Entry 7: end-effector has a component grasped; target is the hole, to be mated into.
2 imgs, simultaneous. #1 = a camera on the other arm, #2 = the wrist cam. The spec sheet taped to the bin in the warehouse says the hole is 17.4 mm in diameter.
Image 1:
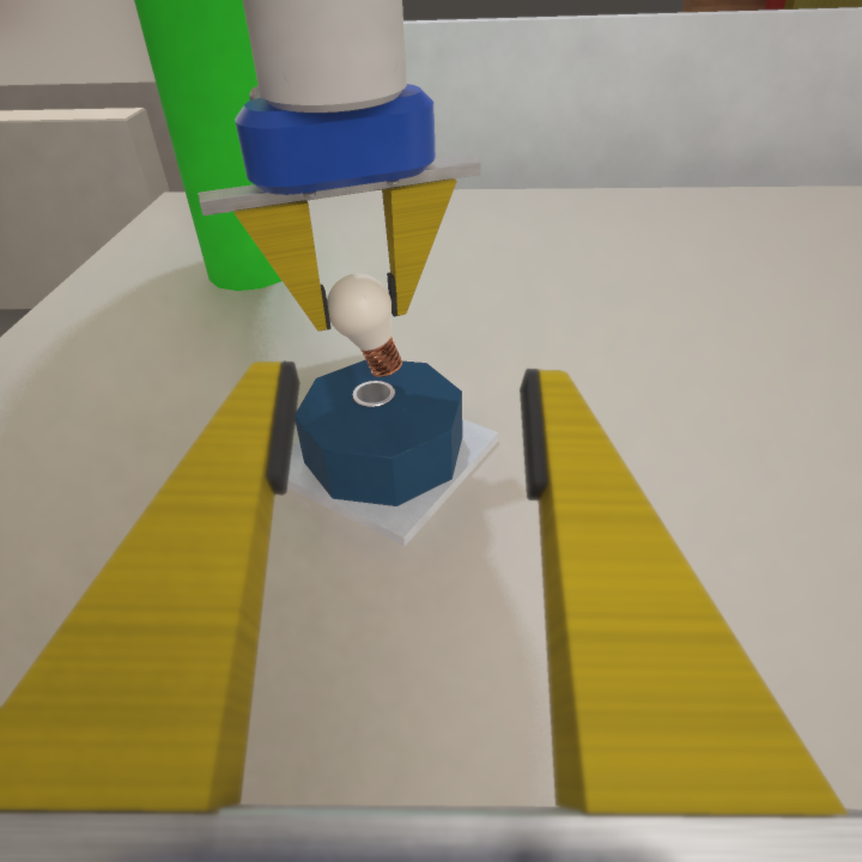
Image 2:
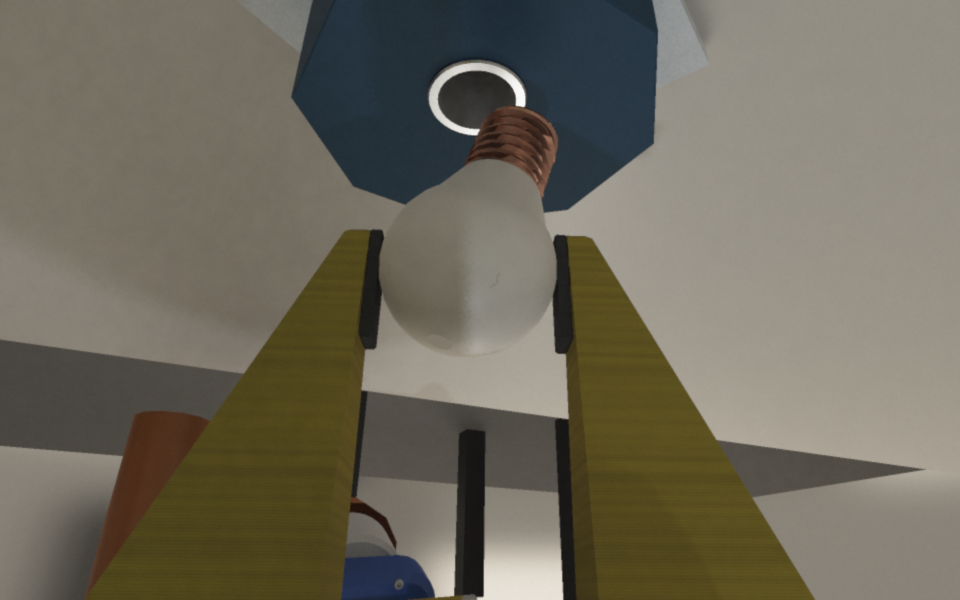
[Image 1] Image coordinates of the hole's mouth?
(373, 392)

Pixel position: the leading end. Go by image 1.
(387, 368)

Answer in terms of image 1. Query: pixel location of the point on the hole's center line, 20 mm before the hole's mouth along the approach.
(369, 359)

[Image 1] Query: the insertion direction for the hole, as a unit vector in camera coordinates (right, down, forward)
[0.03, 0.77, 0.63]

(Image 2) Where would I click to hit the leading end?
(520, 137)

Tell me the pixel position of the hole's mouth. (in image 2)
(477, 101)

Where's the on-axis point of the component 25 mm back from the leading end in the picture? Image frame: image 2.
(486, 223)

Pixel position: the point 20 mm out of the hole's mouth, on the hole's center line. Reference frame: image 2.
(475, 173)

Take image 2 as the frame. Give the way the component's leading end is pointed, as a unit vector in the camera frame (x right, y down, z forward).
[0.28, -0.79, 0.55]

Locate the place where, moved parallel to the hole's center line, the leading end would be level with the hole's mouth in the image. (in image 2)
(519, 96)

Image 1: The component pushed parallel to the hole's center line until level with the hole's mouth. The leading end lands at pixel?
(389, 386)

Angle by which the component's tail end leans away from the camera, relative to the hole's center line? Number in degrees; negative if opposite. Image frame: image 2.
-8

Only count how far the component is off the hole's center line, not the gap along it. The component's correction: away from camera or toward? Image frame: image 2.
Away from the camera.

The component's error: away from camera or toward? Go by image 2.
Toward the camera.

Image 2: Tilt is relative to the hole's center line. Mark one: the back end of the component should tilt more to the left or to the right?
right

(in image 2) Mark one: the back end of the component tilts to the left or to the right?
left

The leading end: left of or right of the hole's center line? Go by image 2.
right

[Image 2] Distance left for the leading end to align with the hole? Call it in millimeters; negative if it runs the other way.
9

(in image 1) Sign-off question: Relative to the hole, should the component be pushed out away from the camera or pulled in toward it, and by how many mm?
In toward the camera, 4 mm

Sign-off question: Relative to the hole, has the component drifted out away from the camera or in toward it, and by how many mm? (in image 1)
Out away from the camera, 4 mm
